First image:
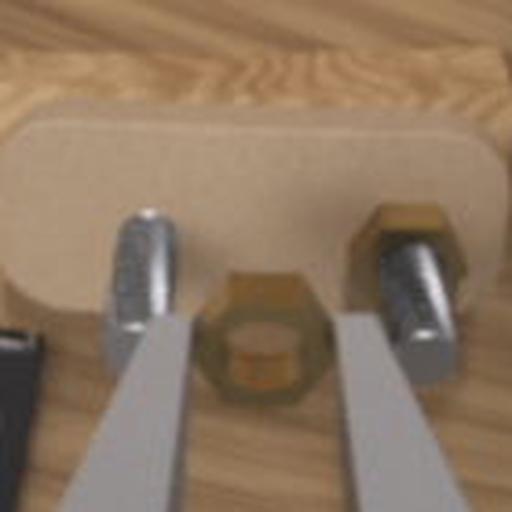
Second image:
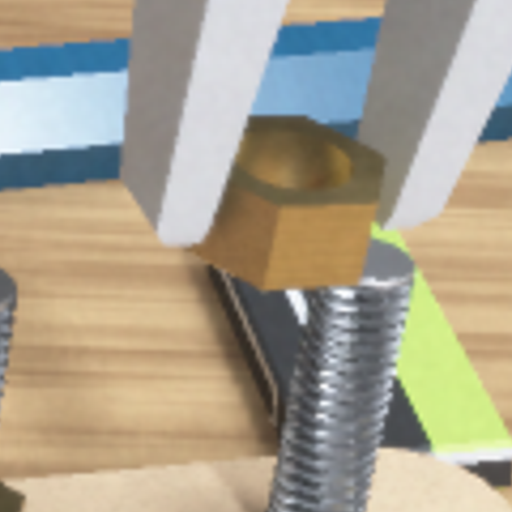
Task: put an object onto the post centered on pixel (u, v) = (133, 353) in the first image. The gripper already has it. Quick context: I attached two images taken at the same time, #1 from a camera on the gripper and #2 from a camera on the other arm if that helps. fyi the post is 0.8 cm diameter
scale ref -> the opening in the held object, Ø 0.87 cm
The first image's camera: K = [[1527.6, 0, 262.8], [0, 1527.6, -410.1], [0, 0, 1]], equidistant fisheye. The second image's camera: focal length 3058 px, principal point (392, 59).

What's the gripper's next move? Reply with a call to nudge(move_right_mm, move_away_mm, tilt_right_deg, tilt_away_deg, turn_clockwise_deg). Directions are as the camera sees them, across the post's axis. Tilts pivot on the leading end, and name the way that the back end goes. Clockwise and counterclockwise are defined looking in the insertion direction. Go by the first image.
nudge(-13.6, 11.1, 0, 2, 0)
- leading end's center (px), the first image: (263, 321)
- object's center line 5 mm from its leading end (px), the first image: (263, 347)
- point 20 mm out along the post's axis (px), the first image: (119, 464)
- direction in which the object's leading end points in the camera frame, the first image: [0.00, -0.09, 1.00]
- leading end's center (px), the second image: (274, 243)
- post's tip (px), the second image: (367, 257)
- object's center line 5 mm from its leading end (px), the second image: (288, 182)
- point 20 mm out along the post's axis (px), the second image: (415, 21)
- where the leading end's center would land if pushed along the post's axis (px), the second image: (256, 339)
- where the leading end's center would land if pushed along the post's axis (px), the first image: (263, 281)
